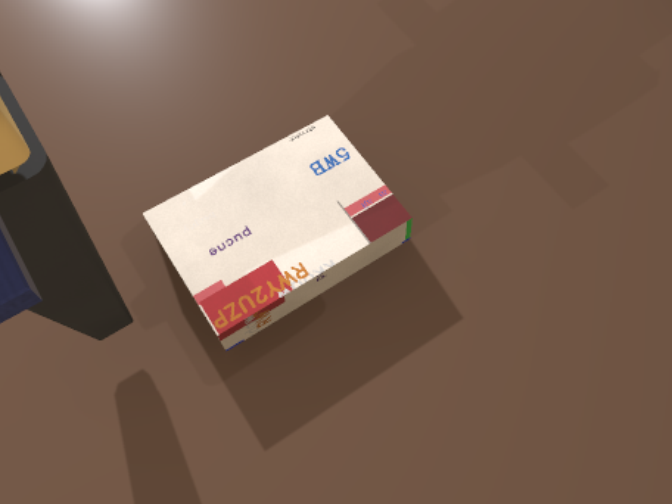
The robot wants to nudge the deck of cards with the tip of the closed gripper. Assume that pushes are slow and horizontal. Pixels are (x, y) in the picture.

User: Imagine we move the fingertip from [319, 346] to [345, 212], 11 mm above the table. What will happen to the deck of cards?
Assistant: It slides, and turns counterclockwise by about 30° (seen from above).
